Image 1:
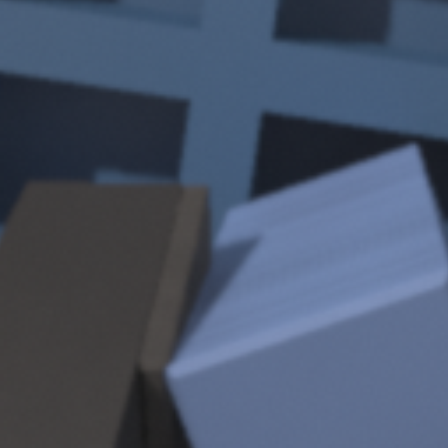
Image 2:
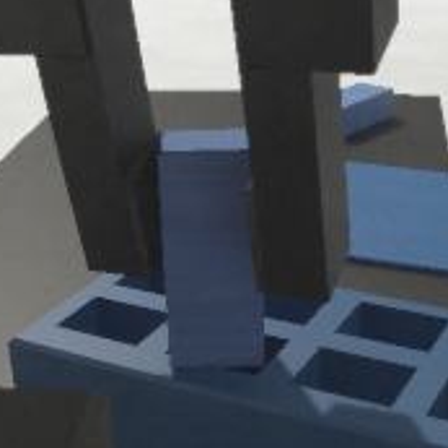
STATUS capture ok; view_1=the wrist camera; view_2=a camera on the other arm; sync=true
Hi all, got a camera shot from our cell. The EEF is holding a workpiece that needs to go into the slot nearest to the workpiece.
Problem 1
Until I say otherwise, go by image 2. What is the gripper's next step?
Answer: Twist the workpiece 28° clockwise, as seen from its tail end. Move the workpiece 2 mm to the right and 3 mm away from the viewer. Then guide it straight in.
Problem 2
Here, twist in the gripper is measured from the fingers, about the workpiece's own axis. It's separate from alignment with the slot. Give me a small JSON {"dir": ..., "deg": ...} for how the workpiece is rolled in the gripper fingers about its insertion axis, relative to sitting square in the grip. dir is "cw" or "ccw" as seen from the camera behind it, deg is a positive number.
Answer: {"dir": "ccw", "deg": 21}
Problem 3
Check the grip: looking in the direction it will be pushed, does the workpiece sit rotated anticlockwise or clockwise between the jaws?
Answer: It sits rotated anticlockwise between the jaws.
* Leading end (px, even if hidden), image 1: (346, 241)
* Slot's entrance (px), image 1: (359, 209)
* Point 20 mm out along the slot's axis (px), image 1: (360, 262)
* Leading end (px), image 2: (217, 352)
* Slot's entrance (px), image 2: (228, 346)
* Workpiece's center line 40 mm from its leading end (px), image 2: (211, 173)
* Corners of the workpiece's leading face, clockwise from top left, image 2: (176, 339), (259, 336), (261, 366), (173, 368)
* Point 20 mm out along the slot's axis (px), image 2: (225, 261)
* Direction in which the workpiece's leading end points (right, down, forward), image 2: [0.00, 0.89, 0.45]
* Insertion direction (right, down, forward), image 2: [0.00, 0.89, 0.45]
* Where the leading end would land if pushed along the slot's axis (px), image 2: (217, 352)
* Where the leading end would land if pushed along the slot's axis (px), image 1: (346, 240)
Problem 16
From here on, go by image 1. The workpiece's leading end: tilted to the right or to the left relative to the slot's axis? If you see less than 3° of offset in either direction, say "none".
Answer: none
